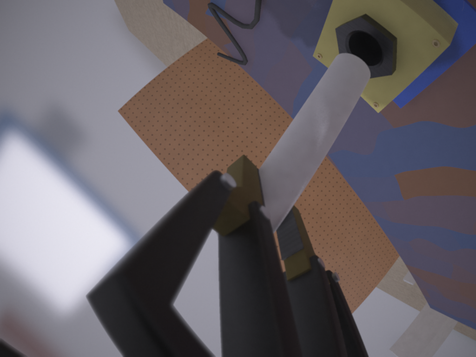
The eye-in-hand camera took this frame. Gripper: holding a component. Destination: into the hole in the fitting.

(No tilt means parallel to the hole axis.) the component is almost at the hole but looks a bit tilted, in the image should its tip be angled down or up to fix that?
its tip should be angled down.
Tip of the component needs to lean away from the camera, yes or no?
Yes
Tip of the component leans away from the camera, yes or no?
No
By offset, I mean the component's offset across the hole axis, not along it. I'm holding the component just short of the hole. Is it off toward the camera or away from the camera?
It's off away from the camera.
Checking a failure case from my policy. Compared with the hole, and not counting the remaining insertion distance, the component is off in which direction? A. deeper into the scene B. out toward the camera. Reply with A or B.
A
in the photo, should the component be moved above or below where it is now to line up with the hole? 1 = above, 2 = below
1
